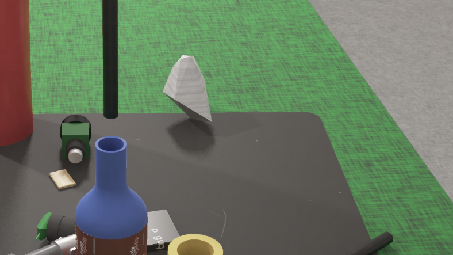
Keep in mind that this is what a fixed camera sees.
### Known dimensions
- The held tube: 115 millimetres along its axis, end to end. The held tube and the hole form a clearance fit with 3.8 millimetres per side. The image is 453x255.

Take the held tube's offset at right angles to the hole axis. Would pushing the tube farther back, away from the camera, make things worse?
Yes
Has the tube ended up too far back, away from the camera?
Yes
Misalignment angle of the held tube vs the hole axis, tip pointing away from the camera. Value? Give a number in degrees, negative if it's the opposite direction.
-0.1
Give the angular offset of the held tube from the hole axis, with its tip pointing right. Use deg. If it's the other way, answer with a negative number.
0.1
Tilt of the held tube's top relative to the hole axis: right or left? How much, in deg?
0.1 deg left
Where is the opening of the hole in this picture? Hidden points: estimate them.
(110, 144)
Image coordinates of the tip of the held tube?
(110, 115)
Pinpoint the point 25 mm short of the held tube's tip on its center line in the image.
(110, 83)
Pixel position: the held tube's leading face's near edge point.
(110, 119)
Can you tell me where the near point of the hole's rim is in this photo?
(111, 151)
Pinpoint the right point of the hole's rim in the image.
(124, 144)
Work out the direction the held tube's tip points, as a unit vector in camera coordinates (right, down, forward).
[-0.02, 0.86, 0.51]
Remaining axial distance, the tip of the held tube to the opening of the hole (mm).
7.7 mm
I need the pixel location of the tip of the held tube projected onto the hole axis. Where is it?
(110, 134)
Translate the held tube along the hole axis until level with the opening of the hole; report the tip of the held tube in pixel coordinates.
(111, 125)
